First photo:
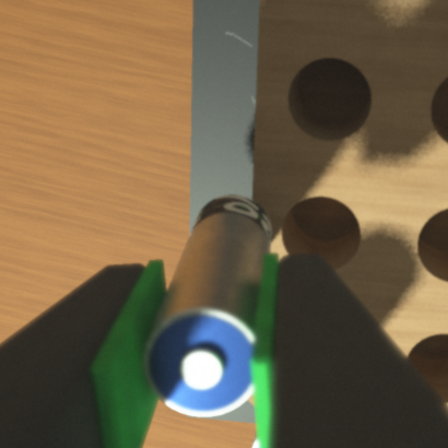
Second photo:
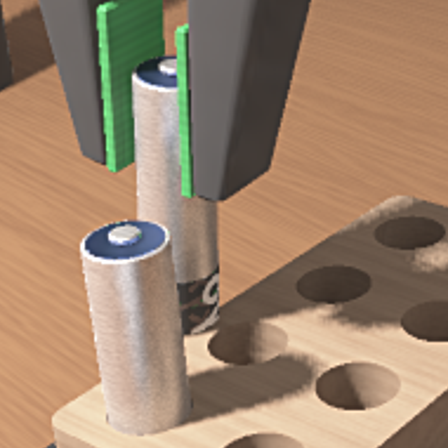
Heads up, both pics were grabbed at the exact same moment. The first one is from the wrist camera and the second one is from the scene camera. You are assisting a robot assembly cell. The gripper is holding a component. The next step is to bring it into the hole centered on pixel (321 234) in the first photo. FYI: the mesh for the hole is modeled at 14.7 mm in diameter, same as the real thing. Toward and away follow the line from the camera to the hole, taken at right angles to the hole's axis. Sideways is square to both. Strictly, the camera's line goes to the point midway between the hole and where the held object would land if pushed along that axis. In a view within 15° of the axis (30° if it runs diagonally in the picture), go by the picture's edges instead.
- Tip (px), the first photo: (233, 230)
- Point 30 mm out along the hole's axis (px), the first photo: (307, 301)
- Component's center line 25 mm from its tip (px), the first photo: (221, 283)
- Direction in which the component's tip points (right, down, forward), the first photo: [-0.02, -0.25, 0.97]
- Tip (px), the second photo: (181, 314)
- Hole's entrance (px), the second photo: (247, 342)
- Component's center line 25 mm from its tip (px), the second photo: (177, 198)
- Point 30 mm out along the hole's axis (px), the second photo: (232, 194)
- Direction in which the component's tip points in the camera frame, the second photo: [-0.03, 0.87, 0.49]
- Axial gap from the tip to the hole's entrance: 1 mm
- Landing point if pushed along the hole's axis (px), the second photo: (181, 318)
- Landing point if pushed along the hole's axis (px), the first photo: (233, 229)
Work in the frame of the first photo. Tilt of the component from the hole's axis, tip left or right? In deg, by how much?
6 degrees left
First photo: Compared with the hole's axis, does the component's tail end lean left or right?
Right
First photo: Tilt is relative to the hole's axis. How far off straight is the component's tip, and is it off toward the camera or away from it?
2°, away from the camera
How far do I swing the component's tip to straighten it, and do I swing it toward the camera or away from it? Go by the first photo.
2°, toward the camera
